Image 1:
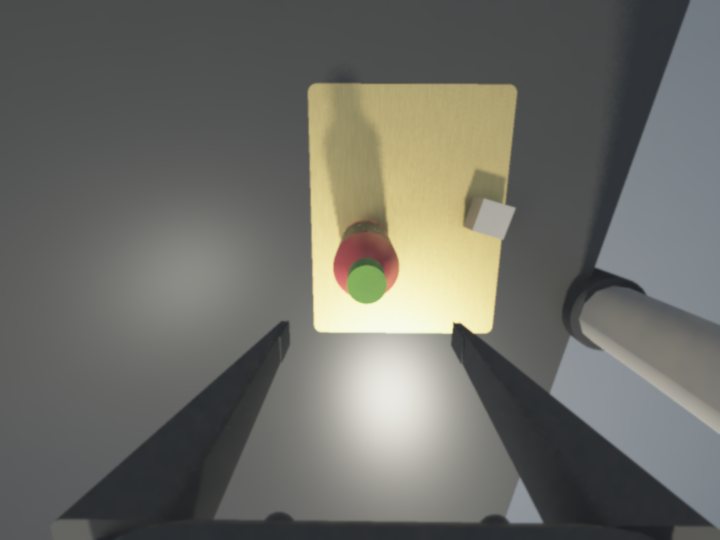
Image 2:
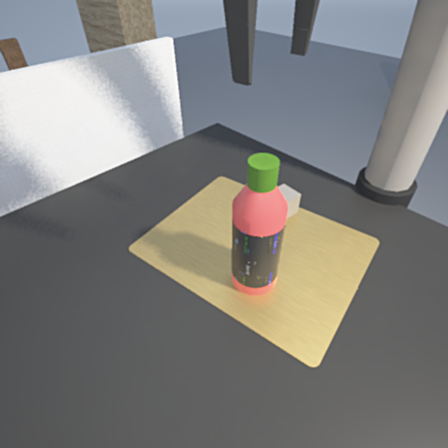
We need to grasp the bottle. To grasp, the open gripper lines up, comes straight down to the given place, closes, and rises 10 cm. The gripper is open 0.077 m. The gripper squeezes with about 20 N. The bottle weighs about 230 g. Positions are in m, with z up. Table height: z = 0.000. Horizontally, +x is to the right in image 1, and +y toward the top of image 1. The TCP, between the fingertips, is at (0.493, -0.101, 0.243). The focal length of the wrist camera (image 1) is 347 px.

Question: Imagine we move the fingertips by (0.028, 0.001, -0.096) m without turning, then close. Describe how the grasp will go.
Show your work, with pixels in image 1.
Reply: Open fingertips: (353, 277) and (457, 277)
Their height above the table: 0.147 m
Way in: a finger hits the bottle at (351, 292).
Answer: A finger hits the bottle on the way in.
